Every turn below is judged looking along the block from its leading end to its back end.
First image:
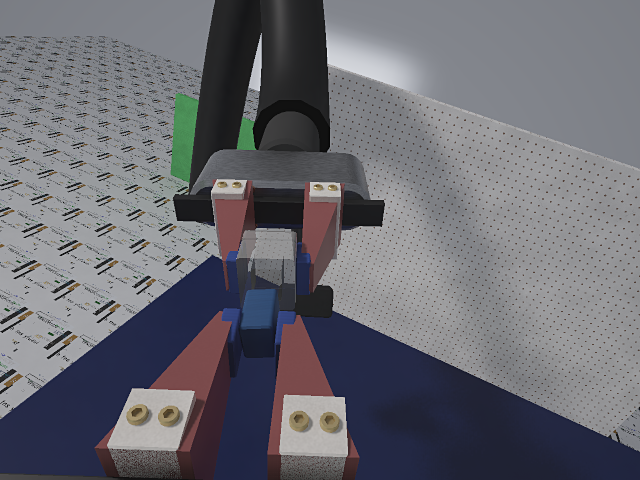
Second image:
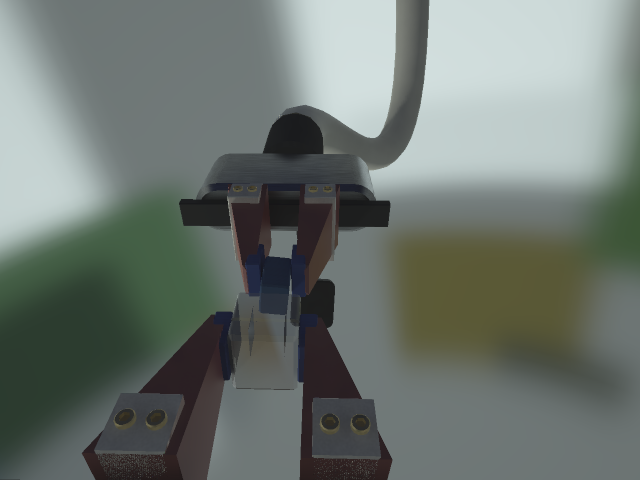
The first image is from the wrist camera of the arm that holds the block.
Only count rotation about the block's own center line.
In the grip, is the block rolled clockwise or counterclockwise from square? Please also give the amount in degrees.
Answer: 7° clockwise
